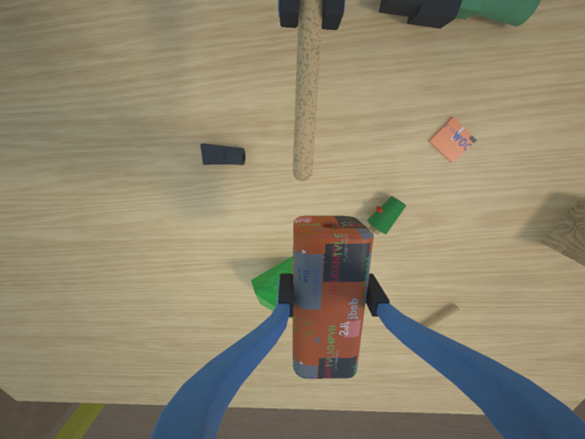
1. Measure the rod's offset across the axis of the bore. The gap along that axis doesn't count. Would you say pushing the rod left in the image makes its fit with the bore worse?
Yes
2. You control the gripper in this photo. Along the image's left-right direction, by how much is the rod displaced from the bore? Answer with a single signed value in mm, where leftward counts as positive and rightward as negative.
+13 mm
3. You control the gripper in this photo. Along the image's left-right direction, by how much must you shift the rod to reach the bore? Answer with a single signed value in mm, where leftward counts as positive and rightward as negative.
-13 mm
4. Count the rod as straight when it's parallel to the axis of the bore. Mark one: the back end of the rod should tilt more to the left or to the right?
left
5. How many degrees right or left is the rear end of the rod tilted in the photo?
1.7° right.
